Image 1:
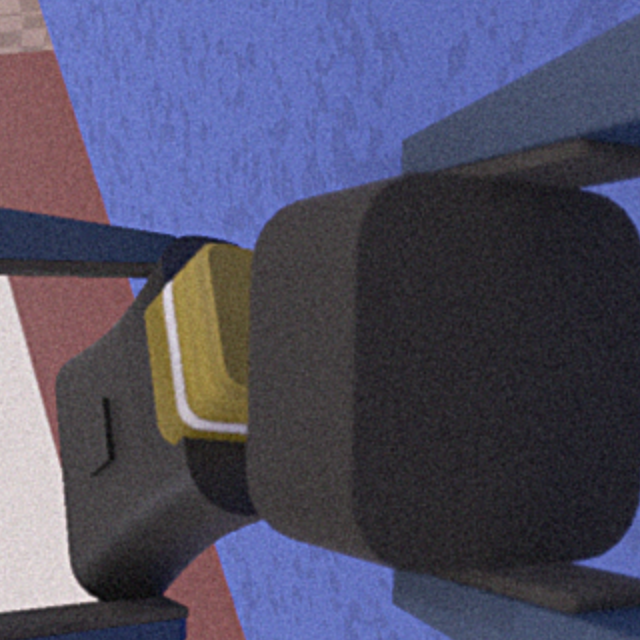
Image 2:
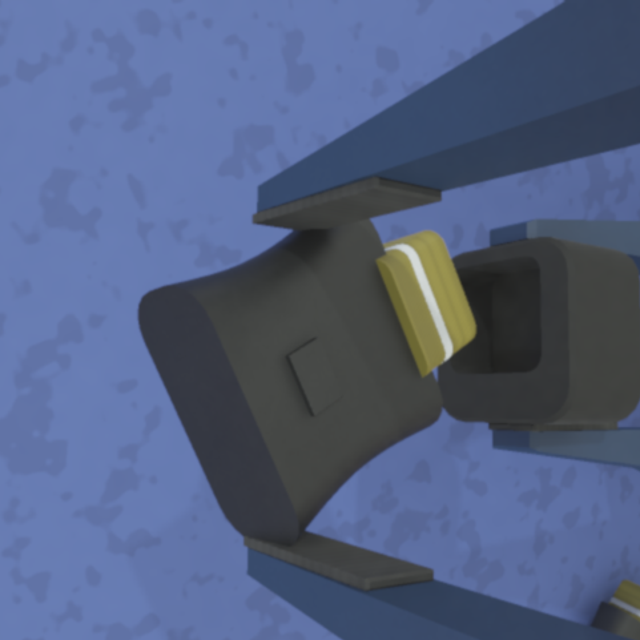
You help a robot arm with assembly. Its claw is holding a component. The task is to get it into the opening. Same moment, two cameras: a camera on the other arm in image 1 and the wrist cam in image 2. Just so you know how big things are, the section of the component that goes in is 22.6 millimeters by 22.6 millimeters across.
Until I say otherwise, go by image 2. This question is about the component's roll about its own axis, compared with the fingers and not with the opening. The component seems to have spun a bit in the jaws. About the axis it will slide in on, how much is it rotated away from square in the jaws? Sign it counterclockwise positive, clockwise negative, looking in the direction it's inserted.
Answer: 7.9°
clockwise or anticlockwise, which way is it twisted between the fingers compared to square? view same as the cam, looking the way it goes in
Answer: anticlockwise
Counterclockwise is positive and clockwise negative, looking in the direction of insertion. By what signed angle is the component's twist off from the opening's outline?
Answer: +3.7°
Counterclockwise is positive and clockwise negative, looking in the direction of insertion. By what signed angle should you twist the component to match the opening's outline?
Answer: -3.7°
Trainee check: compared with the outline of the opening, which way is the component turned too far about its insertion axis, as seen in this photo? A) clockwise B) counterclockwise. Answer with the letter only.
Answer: B
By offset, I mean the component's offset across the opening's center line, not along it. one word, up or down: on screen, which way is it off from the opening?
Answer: up
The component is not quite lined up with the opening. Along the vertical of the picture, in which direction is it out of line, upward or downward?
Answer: Upward
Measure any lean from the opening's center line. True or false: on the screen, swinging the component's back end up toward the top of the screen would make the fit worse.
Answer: False
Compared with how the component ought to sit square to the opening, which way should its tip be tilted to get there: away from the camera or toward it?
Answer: Toward it
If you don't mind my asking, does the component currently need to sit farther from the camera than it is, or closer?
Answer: farther
